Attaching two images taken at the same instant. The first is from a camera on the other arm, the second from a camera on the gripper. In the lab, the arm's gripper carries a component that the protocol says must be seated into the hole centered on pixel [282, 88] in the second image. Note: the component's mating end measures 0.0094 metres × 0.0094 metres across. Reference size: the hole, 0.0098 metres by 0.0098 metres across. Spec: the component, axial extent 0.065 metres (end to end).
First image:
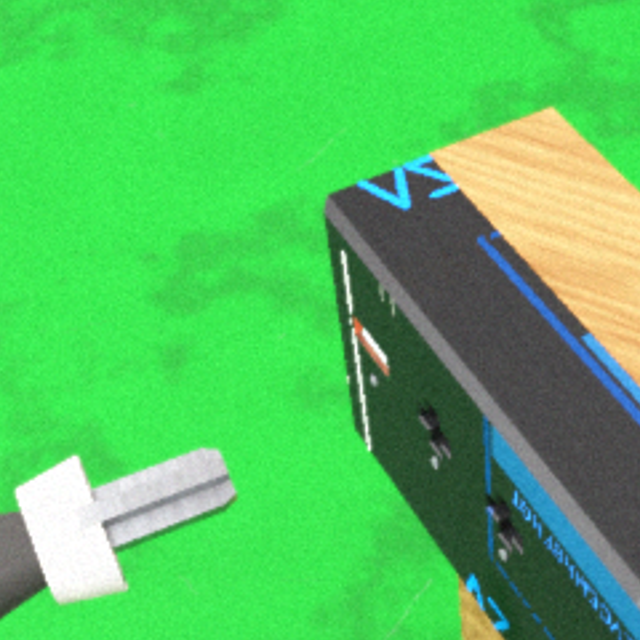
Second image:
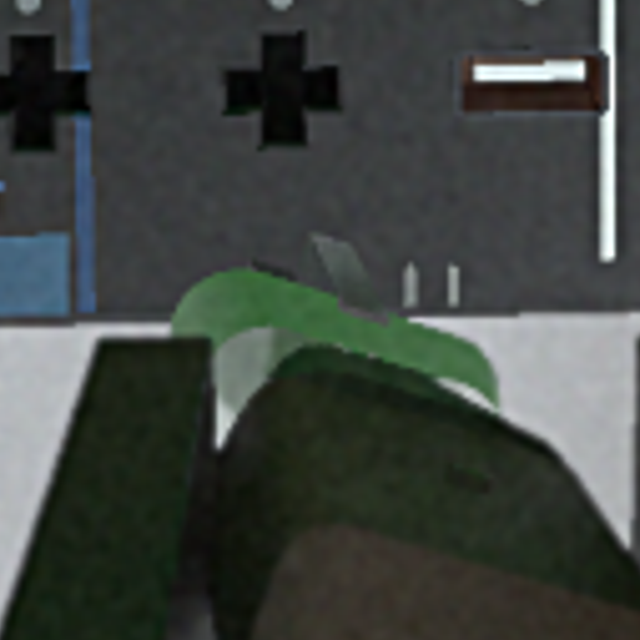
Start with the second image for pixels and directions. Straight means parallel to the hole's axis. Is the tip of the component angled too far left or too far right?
Too far left
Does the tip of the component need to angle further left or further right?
Further right
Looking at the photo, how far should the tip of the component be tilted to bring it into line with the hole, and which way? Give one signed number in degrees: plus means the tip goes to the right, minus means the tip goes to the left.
6°
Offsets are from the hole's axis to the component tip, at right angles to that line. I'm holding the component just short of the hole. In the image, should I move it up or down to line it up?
up
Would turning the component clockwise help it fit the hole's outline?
No.
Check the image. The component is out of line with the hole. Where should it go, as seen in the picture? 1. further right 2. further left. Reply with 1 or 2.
2
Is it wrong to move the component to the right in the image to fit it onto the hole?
Yes
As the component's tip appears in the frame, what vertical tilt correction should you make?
Tip tilted up
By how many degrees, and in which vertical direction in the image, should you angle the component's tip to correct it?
4° up
